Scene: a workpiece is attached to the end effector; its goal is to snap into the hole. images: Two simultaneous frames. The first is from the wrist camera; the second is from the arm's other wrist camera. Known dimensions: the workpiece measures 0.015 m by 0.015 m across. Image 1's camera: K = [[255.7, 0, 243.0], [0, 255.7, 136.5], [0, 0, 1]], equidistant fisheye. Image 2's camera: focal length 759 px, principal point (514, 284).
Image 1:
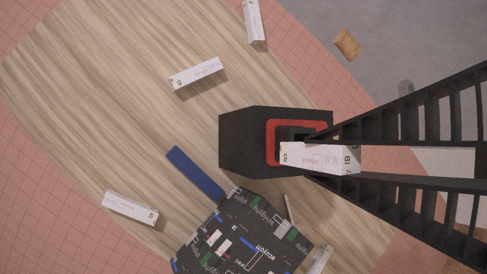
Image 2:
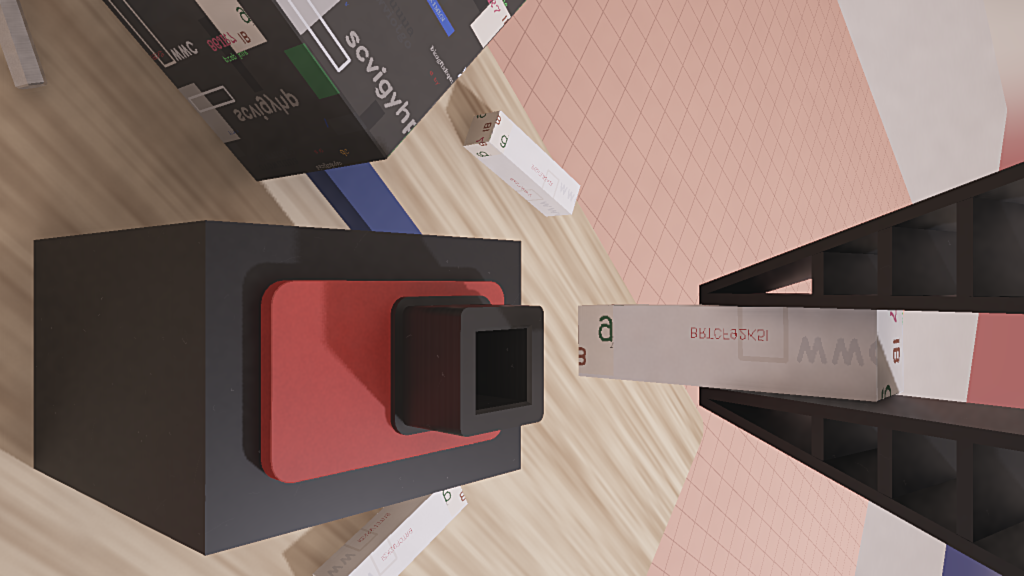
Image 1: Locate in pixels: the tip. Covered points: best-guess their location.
(288, 152)

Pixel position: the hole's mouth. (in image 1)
(303, 144)

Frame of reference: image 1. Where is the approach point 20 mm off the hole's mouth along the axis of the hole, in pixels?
(320, 144)

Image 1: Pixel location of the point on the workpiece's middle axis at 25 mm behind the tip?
(310, 155)

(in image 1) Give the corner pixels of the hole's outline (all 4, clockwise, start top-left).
(295, 133), (311, 133), (311, 153), (295, 154)

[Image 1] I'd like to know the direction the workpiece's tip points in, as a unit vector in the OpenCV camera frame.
[-0.39, -0.01, 0.92]

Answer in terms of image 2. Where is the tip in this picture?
(598, 338)

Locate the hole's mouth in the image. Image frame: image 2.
(504, 367)

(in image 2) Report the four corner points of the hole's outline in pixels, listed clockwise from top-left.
(478, 331), (529, 328), (529, 401), (478, 410)

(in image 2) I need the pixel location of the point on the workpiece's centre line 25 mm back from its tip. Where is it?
(701, 343)

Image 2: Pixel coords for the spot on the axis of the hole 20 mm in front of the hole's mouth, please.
(581, 375)

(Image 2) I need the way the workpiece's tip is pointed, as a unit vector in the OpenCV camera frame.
[-0.75, 0.01, 0.67]

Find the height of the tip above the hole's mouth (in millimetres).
9.7 mm

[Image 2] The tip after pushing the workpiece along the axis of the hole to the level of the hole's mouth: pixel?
(563, 336)

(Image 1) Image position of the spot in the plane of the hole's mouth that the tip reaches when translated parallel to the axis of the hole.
(281, 151)

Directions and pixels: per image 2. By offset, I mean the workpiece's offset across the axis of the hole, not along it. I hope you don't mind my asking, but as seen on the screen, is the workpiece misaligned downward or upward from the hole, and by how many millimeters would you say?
Upward, 7.8 mm

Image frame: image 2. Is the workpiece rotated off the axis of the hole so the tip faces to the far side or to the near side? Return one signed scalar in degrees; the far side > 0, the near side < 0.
0

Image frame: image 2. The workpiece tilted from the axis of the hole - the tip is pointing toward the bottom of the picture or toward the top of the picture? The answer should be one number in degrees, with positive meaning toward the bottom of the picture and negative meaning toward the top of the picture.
1

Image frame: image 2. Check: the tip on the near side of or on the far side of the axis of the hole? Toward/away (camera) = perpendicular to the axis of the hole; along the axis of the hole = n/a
far side

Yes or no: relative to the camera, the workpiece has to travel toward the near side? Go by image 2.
Yes

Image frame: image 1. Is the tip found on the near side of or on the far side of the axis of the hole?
near side
